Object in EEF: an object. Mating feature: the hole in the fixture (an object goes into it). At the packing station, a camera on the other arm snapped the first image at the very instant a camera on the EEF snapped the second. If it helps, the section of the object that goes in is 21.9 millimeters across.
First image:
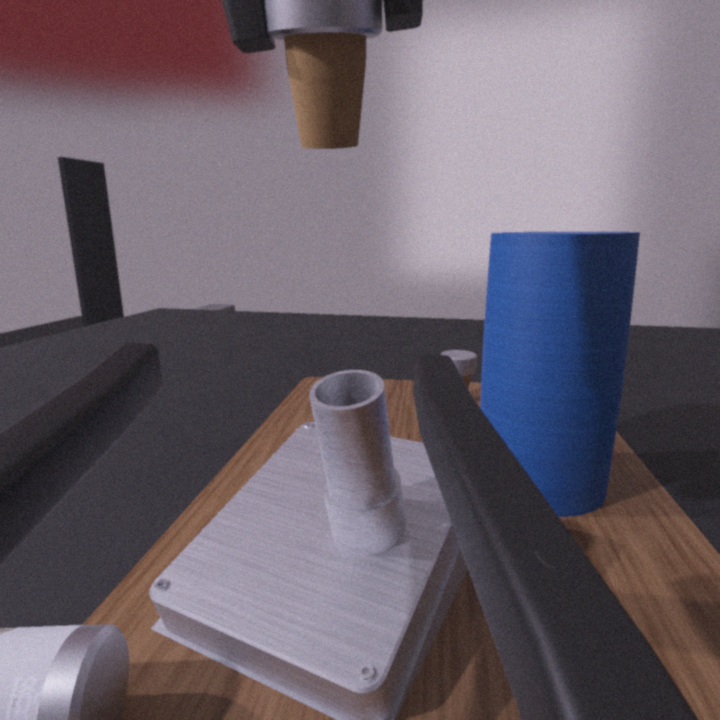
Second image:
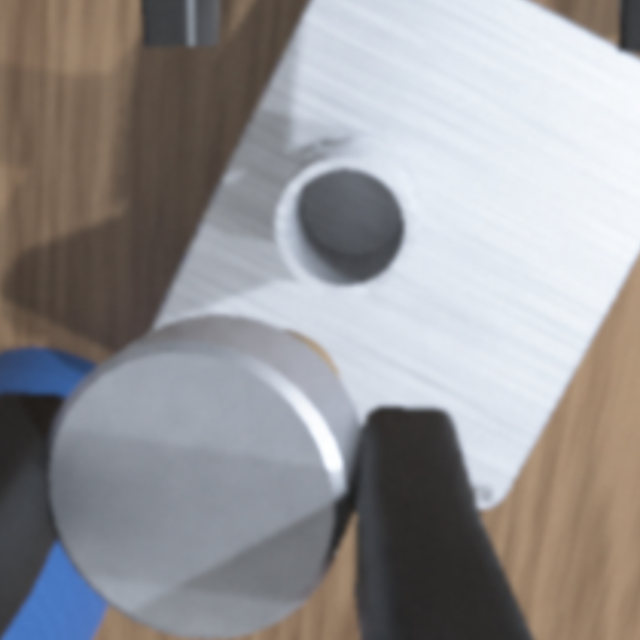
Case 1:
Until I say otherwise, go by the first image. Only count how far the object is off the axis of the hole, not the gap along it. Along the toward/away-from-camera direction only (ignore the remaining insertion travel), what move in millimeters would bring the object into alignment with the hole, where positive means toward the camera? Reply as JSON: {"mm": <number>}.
{"mm": 11.3}
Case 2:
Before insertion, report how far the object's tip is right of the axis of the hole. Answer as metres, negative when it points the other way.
0.0062
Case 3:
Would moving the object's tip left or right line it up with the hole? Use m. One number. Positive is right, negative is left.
-0.0062
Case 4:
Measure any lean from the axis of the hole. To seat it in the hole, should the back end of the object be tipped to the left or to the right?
left
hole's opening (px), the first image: (346, 388)
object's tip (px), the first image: (329, 145)
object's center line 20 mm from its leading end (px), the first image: (326, 67)
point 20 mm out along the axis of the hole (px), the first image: (338, 336)
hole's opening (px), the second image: (345, 227)
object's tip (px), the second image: (278, 392)
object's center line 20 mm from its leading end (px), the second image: (241, 434)
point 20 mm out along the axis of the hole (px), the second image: (340, 242)
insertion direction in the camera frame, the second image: [0.01, -0.28, 0.96]
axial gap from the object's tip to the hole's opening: 0.0762 m
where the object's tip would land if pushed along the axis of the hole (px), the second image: (317, 290)
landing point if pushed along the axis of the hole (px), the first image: (361, 370)
